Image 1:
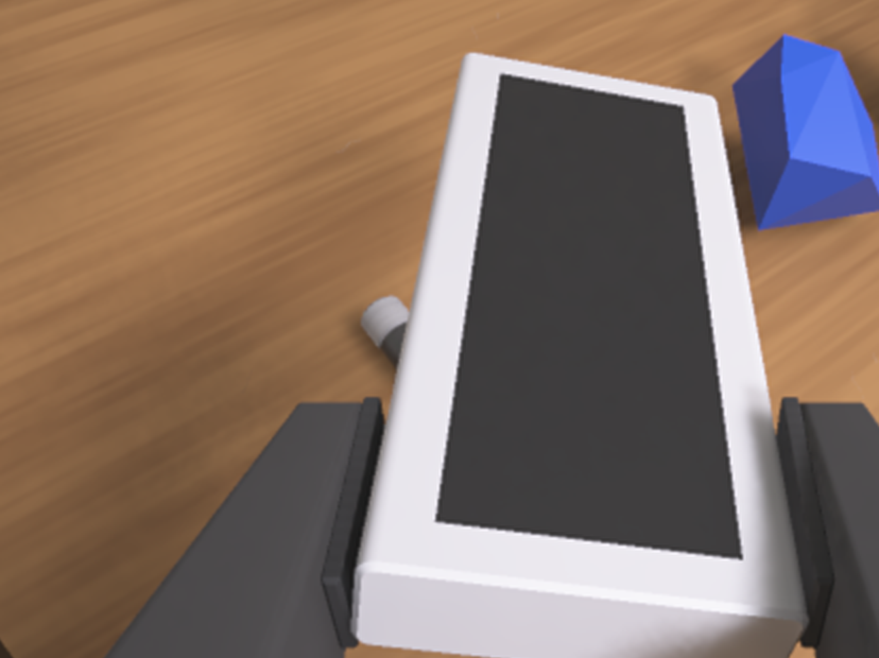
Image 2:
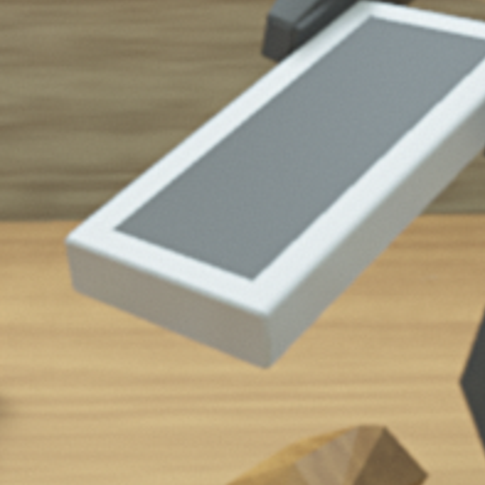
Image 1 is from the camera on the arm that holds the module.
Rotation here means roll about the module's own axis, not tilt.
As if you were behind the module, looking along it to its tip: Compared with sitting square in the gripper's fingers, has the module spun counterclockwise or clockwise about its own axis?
Clockwise
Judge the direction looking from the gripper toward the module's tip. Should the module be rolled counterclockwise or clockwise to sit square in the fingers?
Counterclockwise
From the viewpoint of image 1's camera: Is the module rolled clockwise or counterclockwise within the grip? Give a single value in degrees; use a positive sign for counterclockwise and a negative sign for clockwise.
-11
